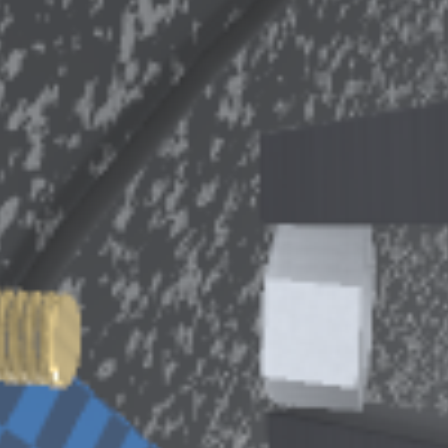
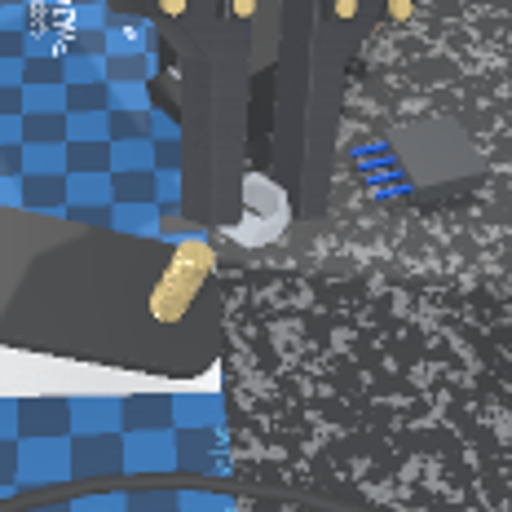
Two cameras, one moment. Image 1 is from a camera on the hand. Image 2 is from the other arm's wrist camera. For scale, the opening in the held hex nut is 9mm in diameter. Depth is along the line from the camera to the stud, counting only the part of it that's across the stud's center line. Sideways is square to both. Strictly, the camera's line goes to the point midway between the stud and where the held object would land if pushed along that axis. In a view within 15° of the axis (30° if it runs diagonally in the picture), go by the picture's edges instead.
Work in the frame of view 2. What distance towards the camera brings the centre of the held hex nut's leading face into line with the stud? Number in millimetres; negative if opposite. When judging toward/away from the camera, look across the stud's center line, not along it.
0
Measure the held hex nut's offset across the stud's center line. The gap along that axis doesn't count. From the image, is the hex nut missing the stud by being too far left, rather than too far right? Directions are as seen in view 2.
No
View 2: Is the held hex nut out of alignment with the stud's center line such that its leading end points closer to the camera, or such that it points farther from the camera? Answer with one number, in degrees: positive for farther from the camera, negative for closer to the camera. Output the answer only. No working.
+3
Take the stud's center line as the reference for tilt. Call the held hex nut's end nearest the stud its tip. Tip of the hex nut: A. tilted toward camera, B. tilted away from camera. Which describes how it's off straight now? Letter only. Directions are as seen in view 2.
B
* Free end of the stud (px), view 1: (67, 340)
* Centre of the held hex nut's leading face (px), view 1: (273, 311)
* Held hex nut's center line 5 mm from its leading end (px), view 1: (341, 318)
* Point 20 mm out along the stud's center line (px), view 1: (326, 360)
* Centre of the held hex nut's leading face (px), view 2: (245, 220)
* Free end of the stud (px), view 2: (197, 253)
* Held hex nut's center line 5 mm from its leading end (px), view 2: (254, 205)
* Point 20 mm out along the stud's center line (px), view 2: (233, 191)
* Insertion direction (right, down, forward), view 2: [-0.40, 0.62, 0.67]
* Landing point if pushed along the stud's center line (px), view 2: (217, 267)
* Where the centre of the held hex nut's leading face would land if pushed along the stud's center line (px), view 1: (83, 299)
